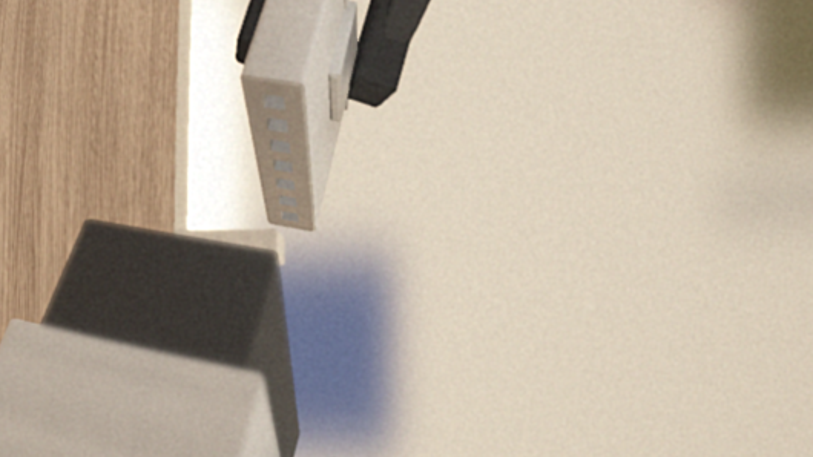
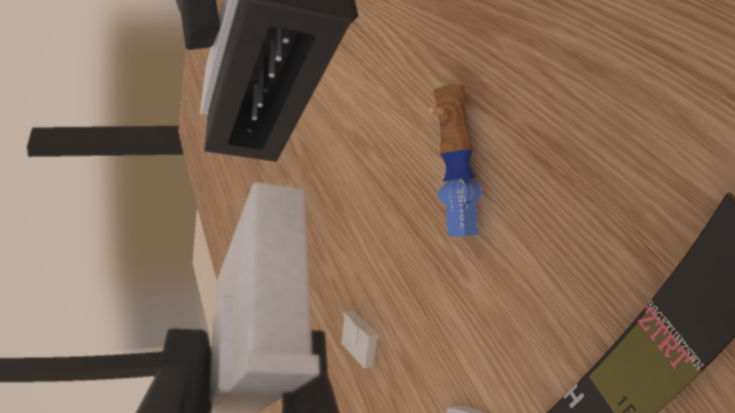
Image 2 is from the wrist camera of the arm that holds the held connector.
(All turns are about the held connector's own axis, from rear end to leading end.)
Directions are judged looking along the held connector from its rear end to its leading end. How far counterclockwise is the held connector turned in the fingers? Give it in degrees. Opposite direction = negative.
-16

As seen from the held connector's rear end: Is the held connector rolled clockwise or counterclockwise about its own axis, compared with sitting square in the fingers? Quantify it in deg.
16° clockwise
